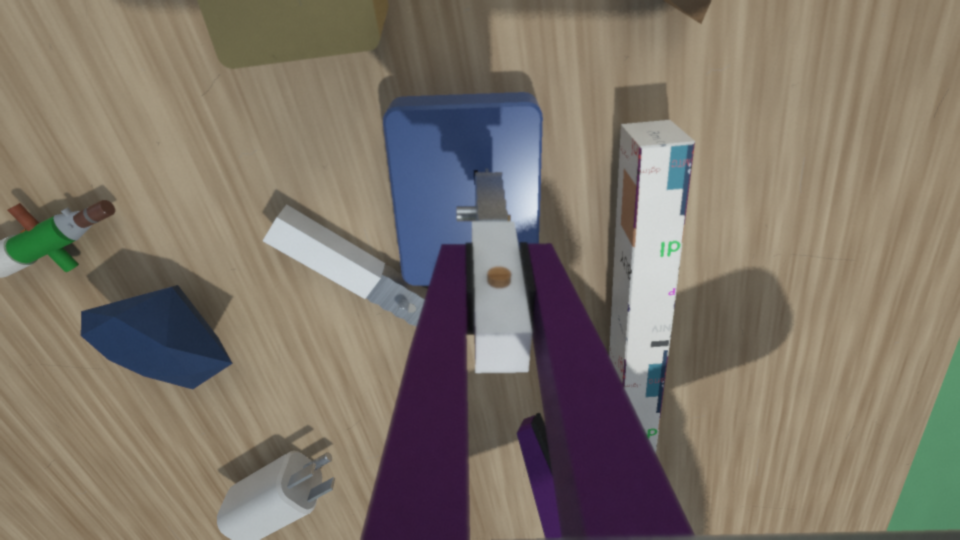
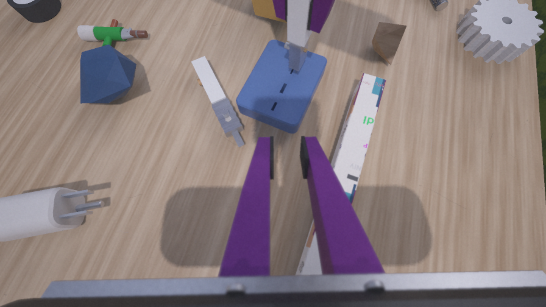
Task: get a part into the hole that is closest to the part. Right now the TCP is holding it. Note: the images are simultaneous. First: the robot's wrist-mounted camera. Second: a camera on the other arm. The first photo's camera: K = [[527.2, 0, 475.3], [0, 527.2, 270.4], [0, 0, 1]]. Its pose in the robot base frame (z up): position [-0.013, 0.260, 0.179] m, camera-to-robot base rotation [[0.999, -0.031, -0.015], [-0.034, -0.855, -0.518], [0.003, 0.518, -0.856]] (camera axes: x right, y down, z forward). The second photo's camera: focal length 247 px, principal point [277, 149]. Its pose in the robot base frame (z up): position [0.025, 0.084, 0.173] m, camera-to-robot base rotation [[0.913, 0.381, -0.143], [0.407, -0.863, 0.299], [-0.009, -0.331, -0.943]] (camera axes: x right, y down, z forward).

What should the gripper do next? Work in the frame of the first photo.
Swing the part's rear end 6° closer to the camera, pivoting on its tip. Twist it 2° counterclockwise, as seen from its rear end. Move the part 3.6 mm left and 1.3 mm farther from the camera. Then guide it straight in.
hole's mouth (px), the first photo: [475, 177]
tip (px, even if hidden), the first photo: [486, 173]
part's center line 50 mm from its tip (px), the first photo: [494, 264]
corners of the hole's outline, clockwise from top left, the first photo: [473, 170], [477, 169], [478, 184], [474, 185]
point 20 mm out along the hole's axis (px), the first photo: [476, 202]
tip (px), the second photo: [296, 71]
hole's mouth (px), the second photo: [292, 71]
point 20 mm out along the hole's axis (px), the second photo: [293, 52]
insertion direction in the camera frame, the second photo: [0.01, 0.33, 0.94]
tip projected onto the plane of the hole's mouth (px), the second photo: [296, 71]
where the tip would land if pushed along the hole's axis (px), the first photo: [486, 173]
